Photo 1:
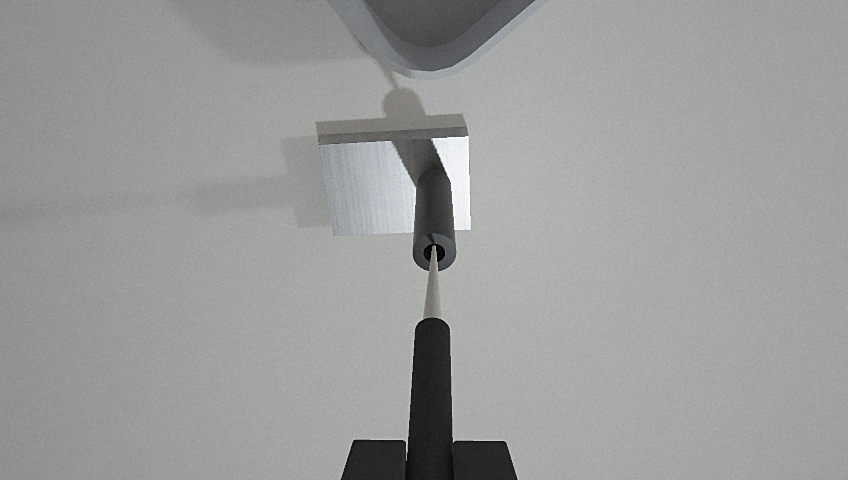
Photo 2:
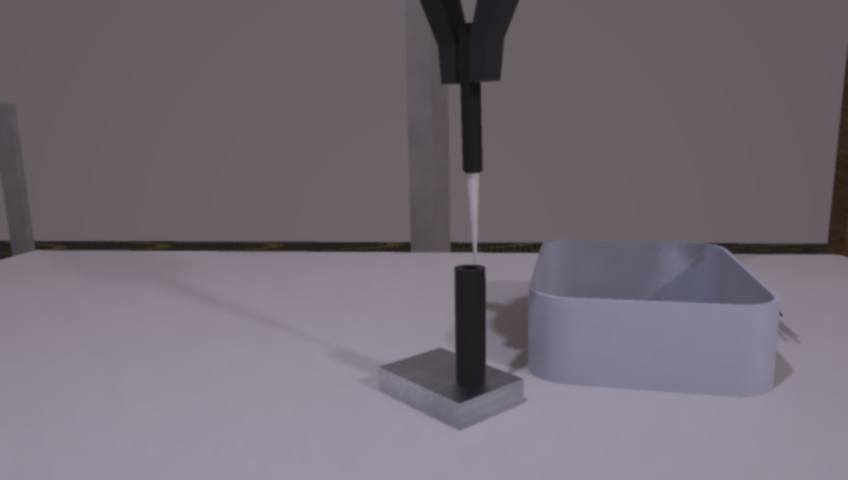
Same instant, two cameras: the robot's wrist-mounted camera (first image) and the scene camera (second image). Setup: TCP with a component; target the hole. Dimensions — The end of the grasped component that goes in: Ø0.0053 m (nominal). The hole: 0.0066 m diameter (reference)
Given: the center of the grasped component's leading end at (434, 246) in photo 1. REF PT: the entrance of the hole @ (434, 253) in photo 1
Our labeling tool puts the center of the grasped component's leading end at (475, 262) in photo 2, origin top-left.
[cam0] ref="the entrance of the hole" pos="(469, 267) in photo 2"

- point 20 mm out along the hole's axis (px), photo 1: (434, 289)
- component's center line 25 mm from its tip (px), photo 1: (433, 295)
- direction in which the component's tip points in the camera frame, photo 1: [0.03, -0.50, 0.87]
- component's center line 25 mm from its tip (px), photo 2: (473, 205)
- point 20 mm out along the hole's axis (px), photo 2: (469, 221)
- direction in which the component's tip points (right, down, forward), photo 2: [0.04, 0.98, 0.19]
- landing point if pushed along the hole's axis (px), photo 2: (475, 266)
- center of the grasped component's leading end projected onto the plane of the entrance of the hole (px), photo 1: (434, 244)
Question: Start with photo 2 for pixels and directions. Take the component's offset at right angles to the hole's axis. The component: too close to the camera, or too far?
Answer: Too far
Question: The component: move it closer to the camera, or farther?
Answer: Closer
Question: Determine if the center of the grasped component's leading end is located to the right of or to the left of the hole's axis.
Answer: right
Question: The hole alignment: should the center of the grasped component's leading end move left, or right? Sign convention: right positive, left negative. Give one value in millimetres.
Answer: -2
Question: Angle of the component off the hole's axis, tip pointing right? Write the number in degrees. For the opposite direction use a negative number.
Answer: 1
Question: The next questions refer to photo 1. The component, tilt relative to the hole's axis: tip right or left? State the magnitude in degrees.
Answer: right, 1°
